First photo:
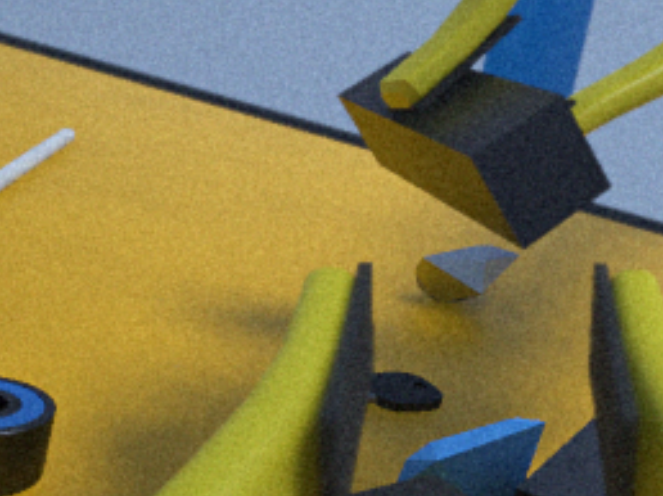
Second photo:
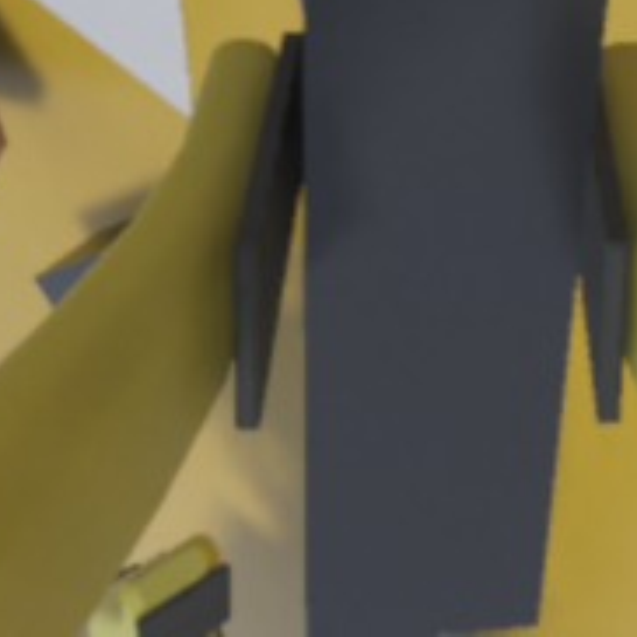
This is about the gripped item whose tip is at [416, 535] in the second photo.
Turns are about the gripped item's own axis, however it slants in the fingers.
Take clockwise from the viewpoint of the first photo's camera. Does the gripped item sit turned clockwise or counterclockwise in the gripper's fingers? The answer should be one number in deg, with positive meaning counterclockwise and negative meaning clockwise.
-5
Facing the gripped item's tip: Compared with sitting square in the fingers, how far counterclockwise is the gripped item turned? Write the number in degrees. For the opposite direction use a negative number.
-5
